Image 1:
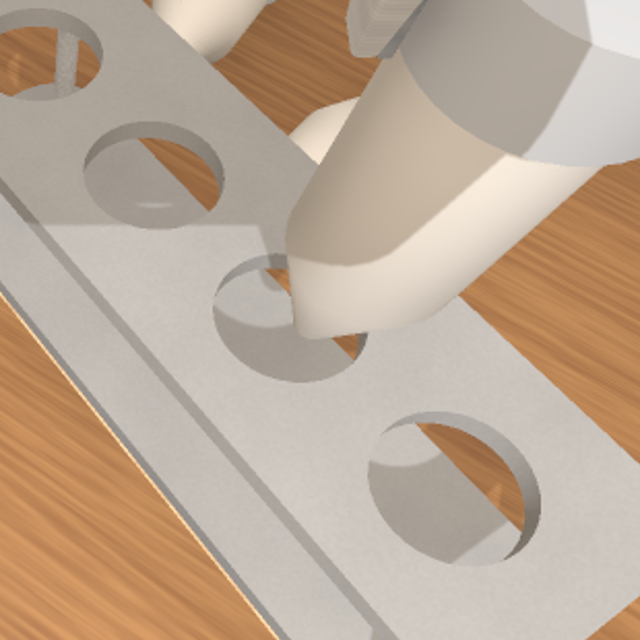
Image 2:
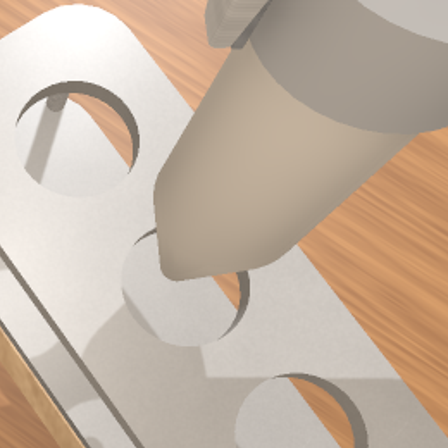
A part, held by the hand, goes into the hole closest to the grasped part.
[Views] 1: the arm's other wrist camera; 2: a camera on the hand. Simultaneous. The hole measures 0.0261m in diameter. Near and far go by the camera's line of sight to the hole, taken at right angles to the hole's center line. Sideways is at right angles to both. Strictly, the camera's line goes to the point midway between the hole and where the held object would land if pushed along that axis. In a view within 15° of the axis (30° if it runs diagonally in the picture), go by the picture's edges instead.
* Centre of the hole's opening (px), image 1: [290, 315]
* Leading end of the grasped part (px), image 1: [312, 322]
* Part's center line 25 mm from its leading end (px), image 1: [384, 235]
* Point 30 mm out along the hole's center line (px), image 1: [366, 184]
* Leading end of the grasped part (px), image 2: [175, 267]
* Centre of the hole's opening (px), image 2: [185, 283]
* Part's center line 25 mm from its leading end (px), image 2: [235, 193]
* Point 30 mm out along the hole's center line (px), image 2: [266, 218]
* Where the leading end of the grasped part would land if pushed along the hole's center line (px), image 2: [171, 270]
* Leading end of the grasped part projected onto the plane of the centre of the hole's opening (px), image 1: [308, 329]

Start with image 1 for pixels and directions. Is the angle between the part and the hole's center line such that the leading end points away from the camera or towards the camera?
Away

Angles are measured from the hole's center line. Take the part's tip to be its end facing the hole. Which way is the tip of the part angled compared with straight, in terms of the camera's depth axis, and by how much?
Away from the camera, 5.6°

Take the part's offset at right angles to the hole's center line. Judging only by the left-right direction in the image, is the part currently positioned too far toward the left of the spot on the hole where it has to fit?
No

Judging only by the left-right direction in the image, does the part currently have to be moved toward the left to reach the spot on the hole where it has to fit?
Yes

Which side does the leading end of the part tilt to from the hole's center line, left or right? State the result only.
Left

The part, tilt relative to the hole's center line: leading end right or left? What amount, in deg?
4.1 degrees left

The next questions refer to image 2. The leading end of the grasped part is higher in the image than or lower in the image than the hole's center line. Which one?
Higher

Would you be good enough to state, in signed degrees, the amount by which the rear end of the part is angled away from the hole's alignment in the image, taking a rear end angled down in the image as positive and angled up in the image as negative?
-6.9°

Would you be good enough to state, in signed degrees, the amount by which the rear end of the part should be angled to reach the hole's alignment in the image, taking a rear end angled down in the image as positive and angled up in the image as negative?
+6.9°
